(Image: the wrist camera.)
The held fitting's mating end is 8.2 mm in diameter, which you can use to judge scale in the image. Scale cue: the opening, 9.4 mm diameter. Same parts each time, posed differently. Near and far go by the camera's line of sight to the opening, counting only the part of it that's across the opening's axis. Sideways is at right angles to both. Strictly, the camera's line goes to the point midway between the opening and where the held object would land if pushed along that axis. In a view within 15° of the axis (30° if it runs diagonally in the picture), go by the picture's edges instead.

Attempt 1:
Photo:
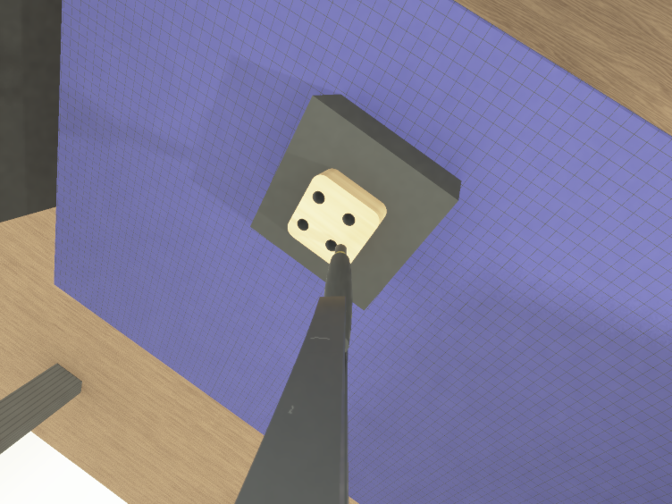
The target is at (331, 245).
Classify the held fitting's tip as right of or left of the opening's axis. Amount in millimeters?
Right, 6.6 mm
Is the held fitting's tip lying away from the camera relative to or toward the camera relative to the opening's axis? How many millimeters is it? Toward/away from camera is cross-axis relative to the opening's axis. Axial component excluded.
Toward, 7.5 mm
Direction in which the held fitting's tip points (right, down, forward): [-0.02, -0.43, 0.90]

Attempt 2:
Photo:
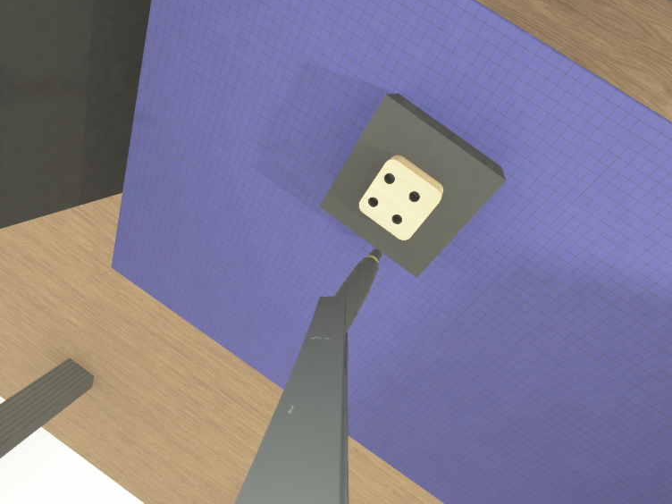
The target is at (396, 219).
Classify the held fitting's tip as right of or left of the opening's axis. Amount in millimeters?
0.0 mm
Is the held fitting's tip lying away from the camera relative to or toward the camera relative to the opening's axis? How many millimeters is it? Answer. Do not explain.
0.0 mm
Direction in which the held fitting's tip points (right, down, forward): [0.31, -0.38, 0.87]
